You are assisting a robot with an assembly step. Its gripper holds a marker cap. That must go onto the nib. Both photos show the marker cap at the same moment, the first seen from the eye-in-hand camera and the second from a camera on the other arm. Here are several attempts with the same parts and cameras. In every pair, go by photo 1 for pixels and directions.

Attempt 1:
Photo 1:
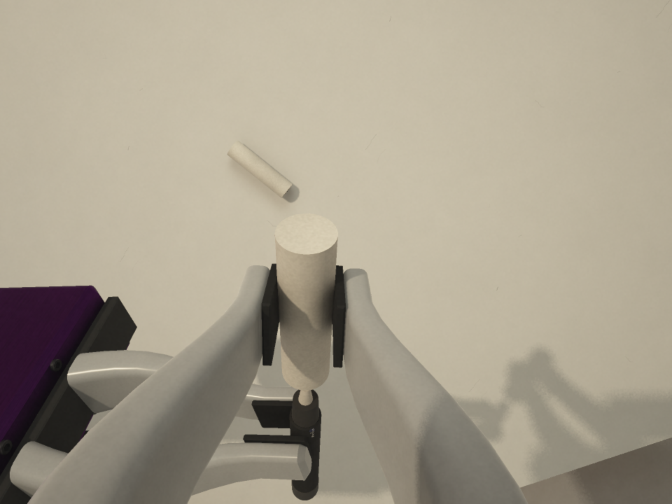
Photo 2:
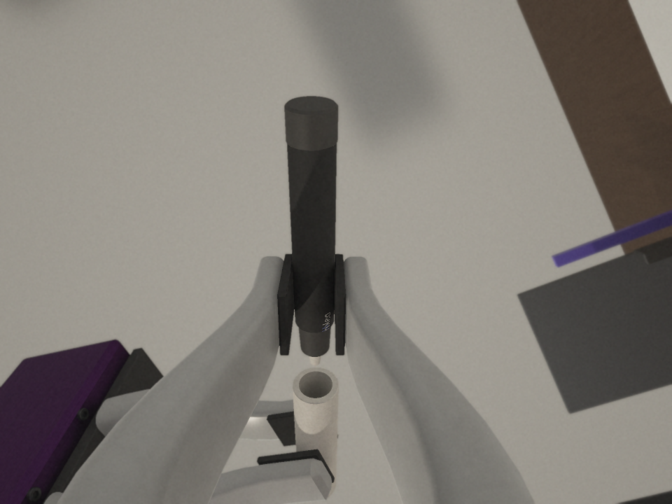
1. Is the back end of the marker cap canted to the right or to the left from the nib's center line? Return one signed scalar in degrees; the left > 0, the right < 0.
0
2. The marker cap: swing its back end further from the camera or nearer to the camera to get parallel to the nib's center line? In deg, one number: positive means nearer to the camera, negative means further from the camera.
0
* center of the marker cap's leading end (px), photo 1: (305,369)

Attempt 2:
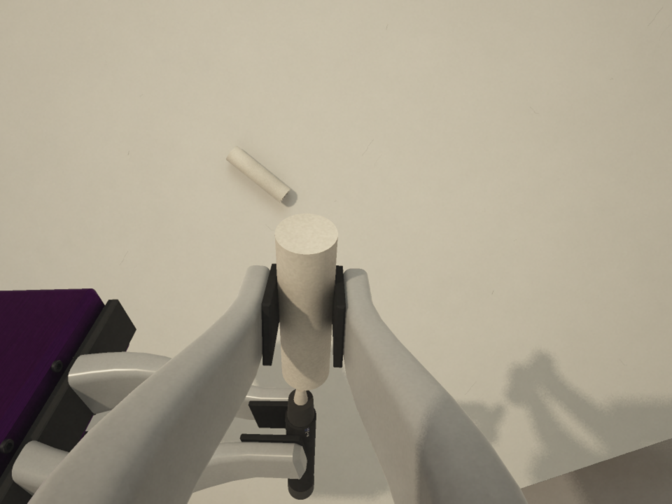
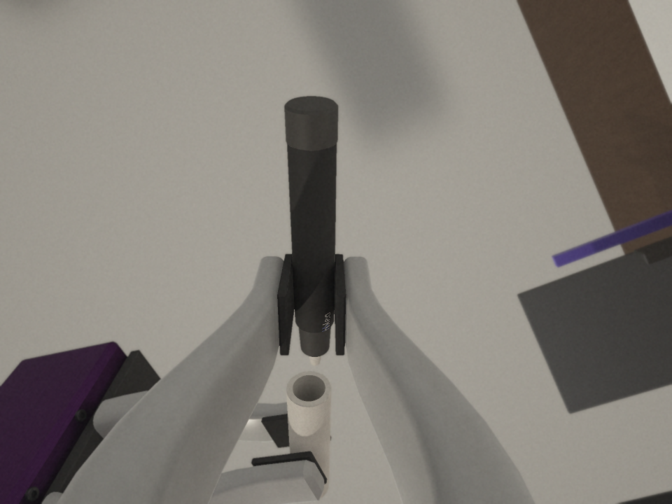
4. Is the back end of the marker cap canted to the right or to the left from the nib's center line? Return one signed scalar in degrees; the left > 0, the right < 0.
0
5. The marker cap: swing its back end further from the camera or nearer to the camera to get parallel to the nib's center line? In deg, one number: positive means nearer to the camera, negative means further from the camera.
0
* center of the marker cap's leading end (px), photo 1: (305,369)

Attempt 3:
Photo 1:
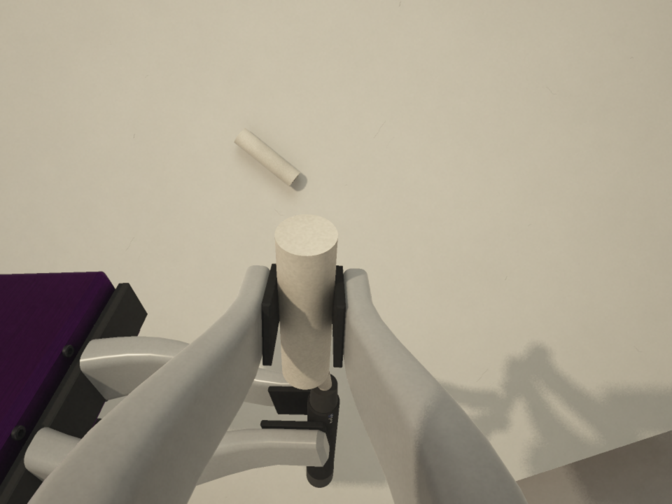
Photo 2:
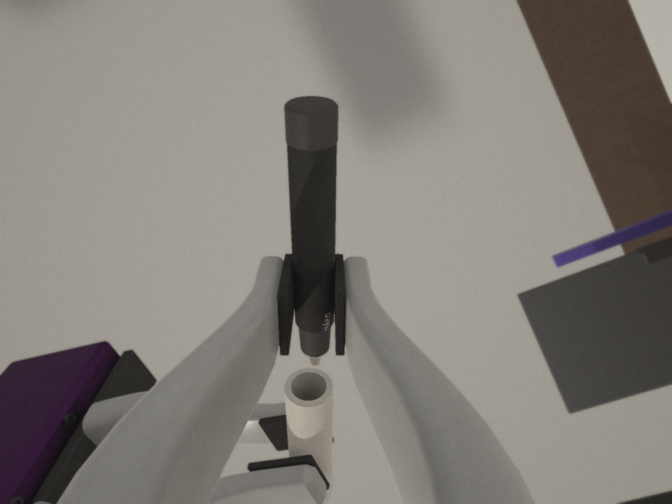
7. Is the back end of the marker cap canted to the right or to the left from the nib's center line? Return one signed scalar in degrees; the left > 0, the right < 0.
0
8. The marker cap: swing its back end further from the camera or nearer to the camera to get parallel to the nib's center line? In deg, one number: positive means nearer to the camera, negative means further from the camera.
0
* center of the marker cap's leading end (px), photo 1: (305,368)

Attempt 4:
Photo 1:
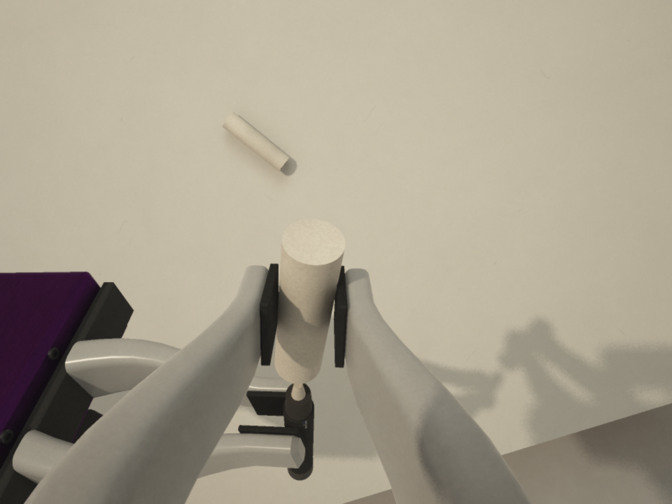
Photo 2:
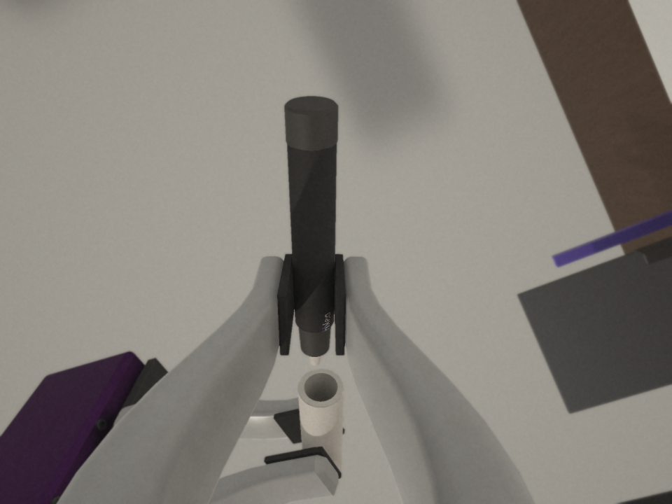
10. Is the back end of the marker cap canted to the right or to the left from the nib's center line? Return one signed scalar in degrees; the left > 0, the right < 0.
-4
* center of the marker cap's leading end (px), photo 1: (298,362)
